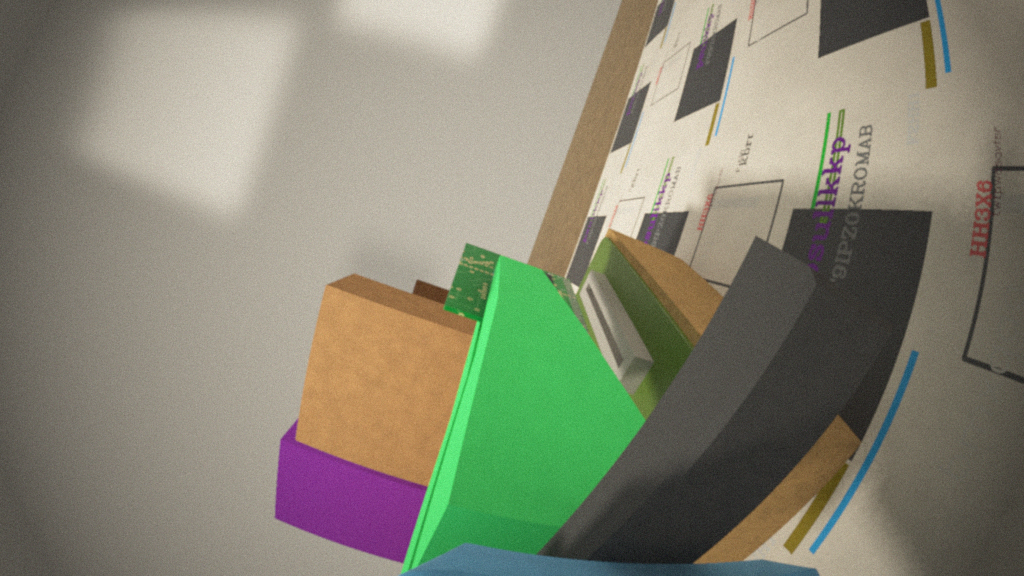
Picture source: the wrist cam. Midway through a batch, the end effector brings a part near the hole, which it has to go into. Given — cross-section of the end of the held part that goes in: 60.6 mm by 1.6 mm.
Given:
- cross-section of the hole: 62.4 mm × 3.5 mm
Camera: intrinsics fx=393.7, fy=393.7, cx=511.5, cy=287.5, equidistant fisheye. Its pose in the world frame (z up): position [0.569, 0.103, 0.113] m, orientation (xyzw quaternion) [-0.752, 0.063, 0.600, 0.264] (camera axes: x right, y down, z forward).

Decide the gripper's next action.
It's lined up and straight, so guide it straight in.

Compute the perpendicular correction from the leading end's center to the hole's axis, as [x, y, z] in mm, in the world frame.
[0.4, 0.3, 0.0]

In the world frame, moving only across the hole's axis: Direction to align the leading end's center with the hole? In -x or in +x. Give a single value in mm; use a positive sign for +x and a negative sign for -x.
0.4

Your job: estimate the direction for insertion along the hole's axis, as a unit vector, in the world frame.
[0.00, 0.00, -1.00]

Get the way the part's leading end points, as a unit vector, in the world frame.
[-0.01, 0.00, -1.00]
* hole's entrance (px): (601, 318)
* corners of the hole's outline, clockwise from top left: (588, 282), (623, 360), (618, 368), (585, 289)
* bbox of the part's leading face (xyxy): [569, 280, 596, 357]
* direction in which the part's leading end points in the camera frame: [0.93, 0.32, 0.15]
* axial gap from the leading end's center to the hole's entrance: 8.5 mm
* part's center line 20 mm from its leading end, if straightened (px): (531, 295)
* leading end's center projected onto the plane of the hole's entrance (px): (600, 319)
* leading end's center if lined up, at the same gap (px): (581, 311)
